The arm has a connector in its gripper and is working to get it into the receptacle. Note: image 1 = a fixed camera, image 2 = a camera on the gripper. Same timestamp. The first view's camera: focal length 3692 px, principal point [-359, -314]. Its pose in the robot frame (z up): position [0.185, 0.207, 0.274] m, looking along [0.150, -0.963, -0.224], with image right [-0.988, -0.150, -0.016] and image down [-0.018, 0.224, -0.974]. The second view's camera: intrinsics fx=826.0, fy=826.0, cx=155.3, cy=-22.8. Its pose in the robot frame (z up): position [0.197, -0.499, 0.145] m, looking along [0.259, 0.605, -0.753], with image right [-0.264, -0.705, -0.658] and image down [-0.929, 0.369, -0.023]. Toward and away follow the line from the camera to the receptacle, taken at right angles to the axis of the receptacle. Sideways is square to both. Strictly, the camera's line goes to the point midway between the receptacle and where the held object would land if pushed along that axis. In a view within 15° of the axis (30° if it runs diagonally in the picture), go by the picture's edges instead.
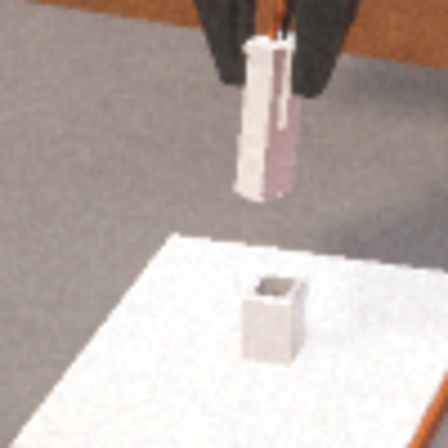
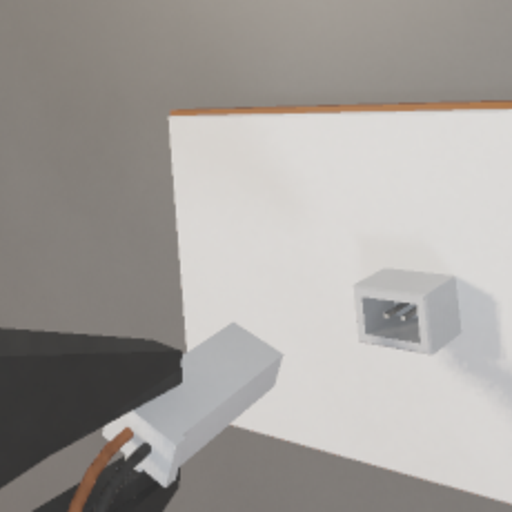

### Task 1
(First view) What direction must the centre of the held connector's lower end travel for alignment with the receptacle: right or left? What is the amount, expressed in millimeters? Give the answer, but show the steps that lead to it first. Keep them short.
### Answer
Tip at [263, 193], receptacle at [274, 286]
Gap along the axis ≈ 21.8 mm
Pushed straight in, it lands at [260, 310]
Its miss has a component of 13.3 px left
Scale that way ≈ 5.69 px/mm
Offset = 13.3 / 5.69 = 2.3 mm
Final answer: right, 2.3 mm
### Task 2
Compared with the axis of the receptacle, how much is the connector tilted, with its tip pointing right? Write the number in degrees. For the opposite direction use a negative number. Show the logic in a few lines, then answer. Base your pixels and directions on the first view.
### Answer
Tip at [263, 193]
20 mm back along its center line: [273, 84]
If it were straight, that would be at [266, 85]
The difference has a component of 7.8 px right
At about 5.82 px/mm, that's 7.8 / 5.82 = 1.3 mm
Its rear end leans asin(1.3 / 20) = 4° that way, so its tip points left
Final answer: -4
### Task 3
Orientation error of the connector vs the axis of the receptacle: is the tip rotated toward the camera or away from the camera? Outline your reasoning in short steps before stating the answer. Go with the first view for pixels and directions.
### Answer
If it were straight, the connector would be seen about 69° from end-on
It's seen about 72° from end-on
Its rear end leans 72 - 69 = 3° away from the camera, so its tip points toward the camera
Final answer: toward
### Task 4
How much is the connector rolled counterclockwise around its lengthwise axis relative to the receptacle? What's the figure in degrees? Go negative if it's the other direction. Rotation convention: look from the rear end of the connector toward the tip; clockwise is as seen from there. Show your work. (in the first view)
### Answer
Across its tip, its midline runs from [251, 189] to [276, 197]
Matched to the receptacle, that would run from [248, 190] to [279, 196]
So it's rolled about 24° clockwise
Final answer: -24
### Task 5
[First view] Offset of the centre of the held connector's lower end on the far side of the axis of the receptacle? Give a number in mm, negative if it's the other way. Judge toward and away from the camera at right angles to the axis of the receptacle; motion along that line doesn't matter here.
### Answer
-11.3
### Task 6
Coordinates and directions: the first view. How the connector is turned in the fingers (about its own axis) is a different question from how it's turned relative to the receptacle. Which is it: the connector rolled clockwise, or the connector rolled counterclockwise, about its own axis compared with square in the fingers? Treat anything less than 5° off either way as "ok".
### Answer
clockwise
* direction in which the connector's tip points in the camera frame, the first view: [-0.06, 0.98, 0.19]
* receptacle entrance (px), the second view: [390, 319]
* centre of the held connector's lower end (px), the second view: [254, 352]
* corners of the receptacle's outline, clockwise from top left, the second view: [361, 296], [416, 304], [420, 343], [365, 334]
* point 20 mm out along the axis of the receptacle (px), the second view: [328, 360]
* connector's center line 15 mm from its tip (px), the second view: [197, 395]
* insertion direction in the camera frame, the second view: [0.66, 0.02, 0.75]
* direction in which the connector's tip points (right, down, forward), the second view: [0.61, -0.03, 0.79]
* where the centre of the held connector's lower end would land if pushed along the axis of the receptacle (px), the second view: [327, 311]
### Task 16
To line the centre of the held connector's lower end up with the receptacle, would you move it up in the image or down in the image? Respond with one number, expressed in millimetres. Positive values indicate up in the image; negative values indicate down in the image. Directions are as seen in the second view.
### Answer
-5.9
